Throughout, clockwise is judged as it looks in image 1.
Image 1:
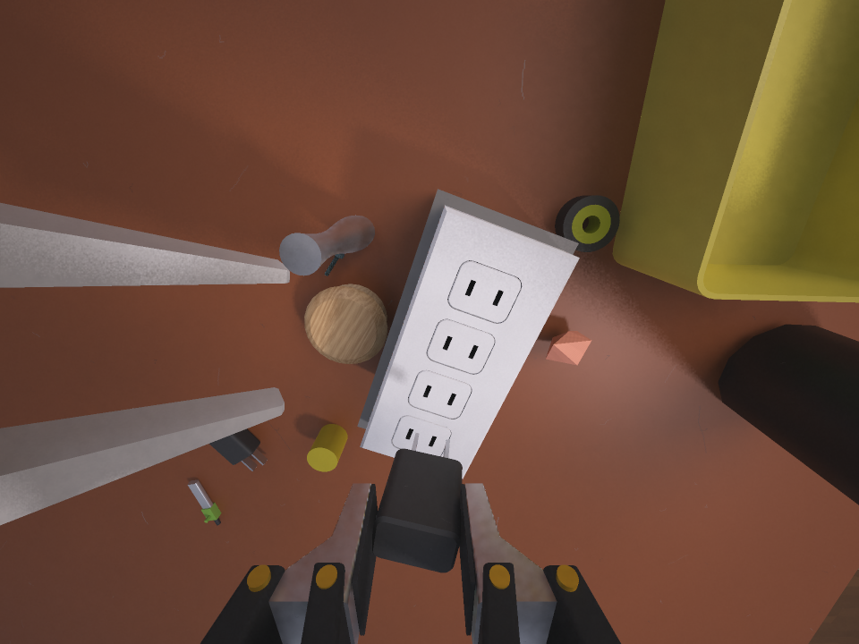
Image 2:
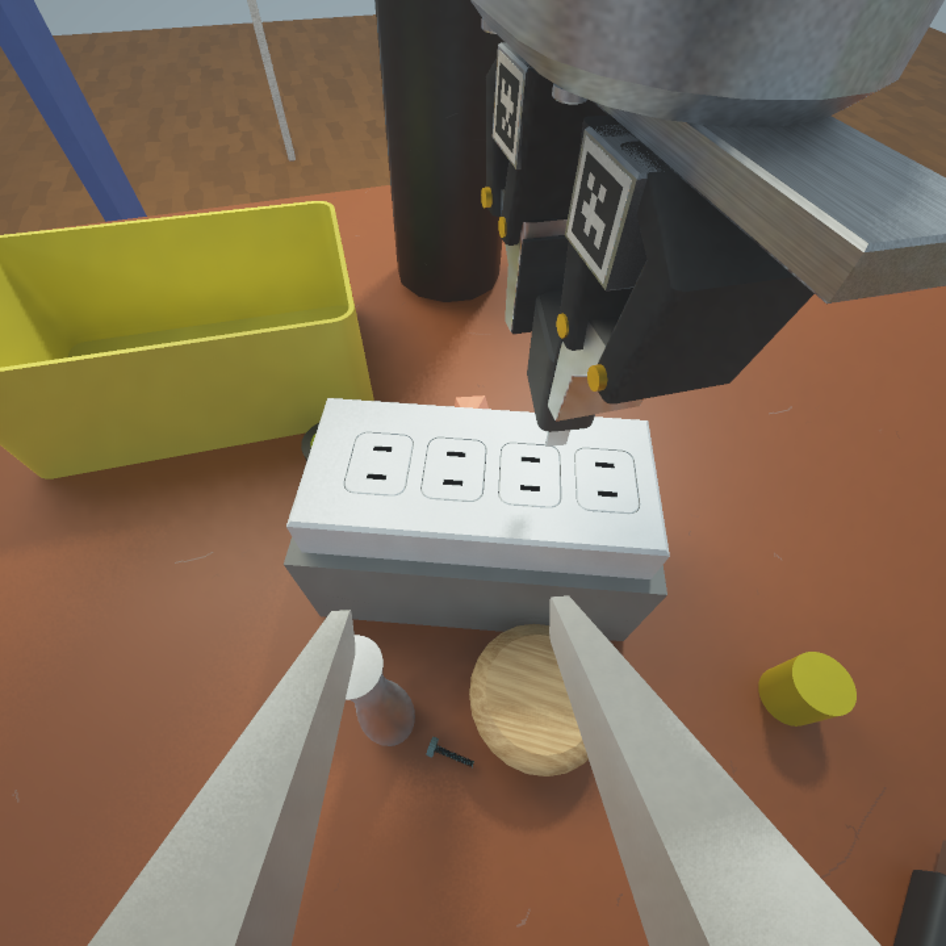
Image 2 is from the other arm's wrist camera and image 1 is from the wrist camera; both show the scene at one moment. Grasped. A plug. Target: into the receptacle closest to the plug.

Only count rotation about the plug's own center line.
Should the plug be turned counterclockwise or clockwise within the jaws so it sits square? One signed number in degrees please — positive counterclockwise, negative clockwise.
10

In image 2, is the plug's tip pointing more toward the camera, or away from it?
Away
